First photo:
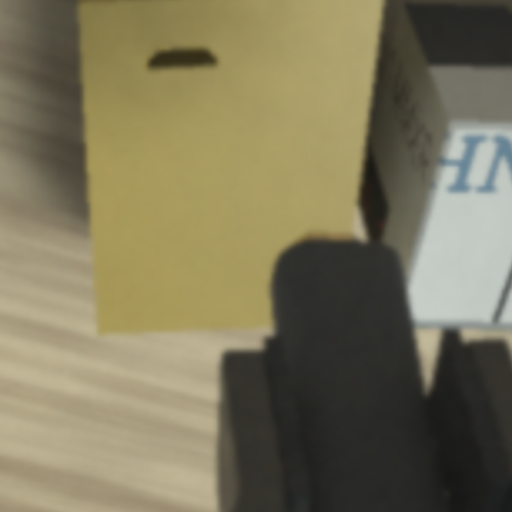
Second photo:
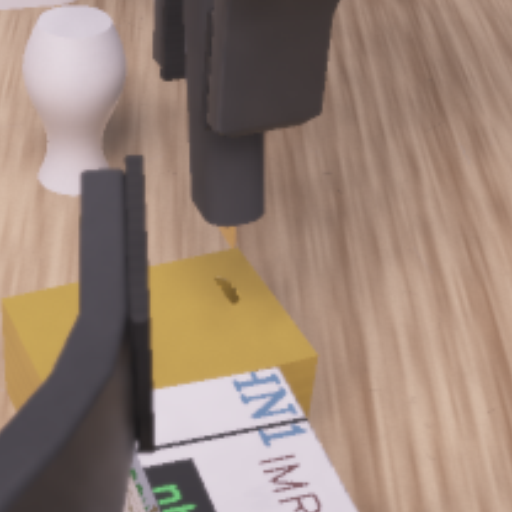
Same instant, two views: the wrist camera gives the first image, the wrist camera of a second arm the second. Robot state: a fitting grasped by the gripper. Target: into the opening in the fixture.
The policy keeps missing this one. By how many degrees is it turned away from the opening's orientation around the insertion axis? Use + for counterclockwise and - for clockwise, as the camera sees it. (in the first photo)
-5°
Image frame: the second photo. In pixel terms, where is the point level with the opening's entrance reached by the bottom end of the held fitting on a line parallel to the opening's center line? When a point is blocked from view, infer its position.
(218, 347)
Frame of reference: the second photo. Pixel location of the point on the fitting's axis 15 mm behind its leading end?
(226, 158)
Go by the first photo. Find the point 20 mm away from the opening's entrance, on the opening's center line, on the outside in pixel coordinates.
(193, 153)
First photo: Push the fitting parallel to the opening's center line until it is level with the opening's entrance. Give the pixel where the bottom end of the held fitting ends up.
(301, 119)
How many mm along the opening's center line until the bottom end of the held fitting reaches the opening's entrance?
23.7 mm
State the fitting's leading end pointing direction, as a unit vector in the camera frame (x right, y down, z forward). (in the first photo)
[0.04, -0.78, 0.62]
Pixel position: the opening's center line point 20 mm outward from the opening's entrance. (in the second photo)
(236, 199)
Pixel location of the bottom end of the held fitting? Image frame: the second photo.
(228, 236)
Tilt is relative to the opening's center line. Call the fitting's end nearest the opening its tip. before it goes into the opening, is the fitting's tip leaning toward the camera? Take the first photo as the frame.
yes
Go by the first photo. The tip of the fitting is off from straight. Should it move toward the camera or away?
away
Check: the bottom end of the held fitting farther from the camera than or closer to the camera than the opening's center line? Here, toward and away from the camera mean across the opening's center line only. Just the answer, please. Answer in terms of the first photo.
farther
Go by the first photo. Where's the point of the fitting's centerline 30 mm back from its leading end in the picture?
(358, 449)
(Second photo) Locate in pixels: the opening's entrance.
(228, 289)
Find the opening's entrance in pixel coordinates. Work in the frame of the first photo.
(181, 58)
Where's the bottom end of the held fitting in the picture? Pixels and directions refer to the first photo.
(330, 236)
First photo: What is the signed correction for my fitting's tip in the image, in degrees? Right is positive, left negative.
-4°
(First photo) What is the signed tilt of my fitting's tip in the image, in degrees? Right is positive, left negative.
4°
